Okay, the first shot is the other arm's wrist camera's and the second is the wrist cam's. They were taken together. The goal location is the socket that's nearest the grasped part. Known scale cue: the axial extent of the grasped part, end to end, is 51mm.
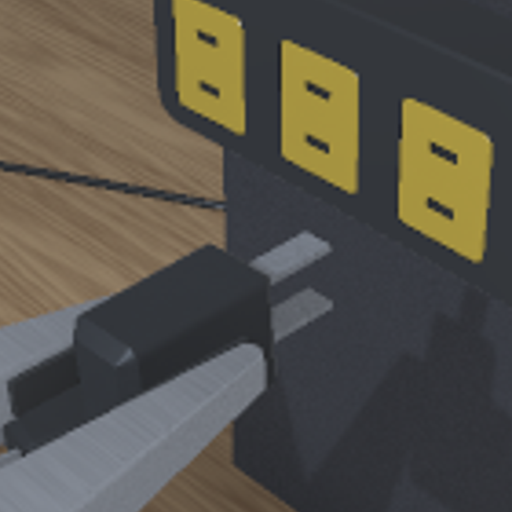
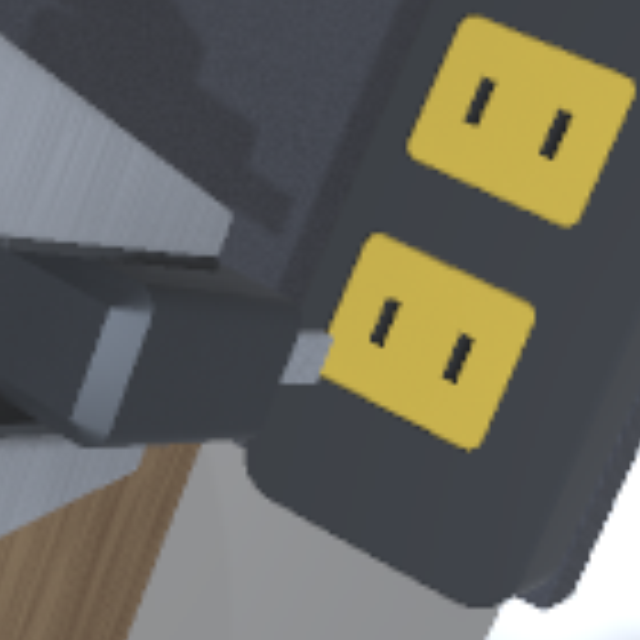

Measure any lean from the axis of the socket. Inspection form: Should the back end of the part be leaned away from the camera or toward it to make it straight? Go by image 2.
The back end should be leaned 3° toward the camera.

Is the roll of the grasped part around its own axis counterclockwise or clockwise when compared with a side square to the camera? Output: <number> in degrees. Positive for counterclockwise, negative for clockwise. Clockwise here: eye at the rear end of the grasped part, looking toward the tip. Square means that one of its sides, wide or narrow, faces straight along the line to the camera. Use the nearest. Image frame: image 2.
-21

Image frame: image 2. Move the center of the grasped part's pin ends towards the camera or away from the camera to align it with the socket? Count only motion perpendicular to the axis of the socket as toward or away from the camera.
Towards

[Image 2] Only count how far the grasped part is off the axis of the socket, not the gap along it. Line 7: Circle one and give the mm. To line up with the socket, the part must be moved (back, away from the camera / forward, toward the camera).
Forward, toward the camera, 4.7 mm

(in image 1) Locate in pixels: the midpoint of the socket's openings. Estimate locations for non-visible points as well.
(441, 181)

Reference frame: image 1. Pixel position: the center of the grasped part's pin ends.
(320, 269)

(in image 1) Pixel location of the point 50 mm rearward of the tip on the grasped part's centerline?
(105, 395)

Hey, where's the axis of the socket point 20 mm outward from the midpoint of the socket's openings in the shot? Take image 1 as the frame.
(369, 217)

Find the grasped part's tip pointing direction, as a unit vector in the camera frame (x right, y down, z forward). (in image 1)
[0.75, -0.52, 0.42]

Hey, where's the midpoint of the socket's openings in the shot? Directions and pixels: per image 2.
(421, 339)

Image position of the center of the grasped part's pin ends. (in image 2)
(281, 337)

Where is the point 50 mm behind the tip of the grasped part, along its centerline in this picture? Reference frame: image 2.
(22, 321)

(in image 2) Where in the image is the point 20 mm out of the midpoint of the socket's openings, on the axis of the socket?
(363, 338)

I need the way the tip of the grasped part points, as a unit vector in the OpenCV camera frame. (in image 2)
[0.31, 0.01, 0.95]

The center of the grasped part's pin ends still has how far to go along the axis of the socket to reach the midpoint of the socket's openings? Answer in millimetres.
34.7 mm

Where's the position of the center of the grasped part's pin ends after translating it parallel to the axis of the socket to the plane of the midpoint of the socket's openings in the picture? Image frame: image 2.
(391, 340)

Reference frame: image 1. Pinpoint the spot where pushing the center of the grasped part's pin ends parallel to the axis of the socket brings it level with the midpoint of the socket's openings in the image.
(448, 203)

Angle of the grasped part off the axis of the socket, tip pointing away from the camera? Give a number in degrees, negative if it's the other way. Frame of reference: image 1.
-2
